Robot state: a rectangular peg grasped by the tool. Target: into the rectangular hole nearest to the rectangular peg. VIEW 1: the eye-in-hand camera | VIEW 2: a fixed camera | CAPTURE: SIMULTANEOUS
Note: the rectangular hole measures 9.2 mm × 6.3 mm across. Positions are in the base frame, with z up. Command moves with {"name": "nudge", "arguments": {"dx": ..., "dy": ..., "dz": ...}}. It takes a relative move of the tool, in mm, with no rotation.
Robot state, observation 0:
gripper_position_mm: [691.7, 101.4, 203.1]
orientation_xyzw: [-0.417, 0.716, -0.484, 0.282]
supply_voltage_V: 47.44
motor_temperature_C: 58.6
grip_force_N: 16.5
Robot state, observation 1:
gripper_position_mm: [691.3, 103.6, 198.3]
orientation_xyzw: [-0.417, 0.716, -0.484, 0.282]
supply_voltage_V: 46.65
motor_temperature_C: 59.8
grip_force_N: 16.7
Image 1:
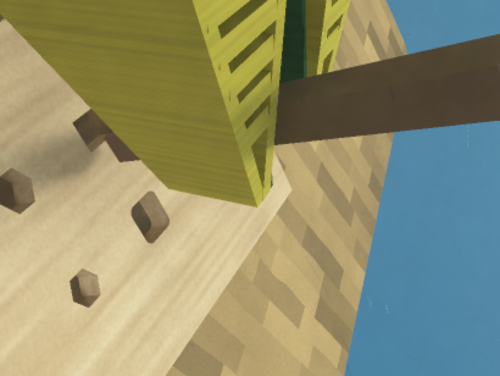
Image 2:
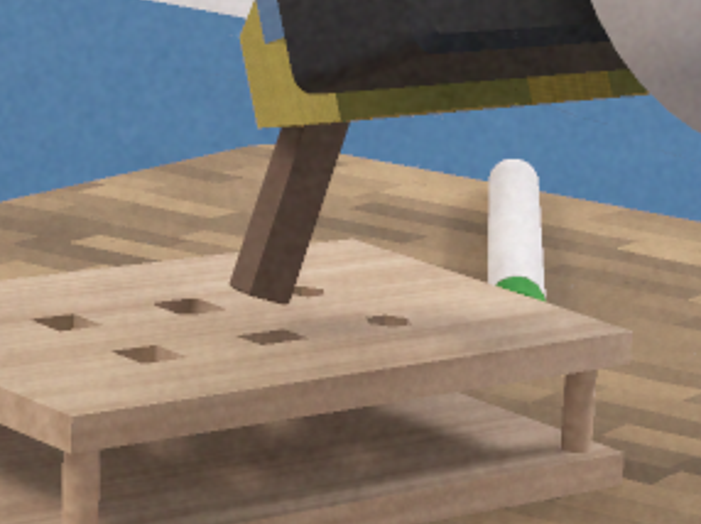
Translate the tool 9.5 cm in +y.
{"name": "nudge", "arguments": {"dx": 0.0, "dy": 95.0, "dz": 0.0}}
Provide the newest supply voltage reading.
46.65 V
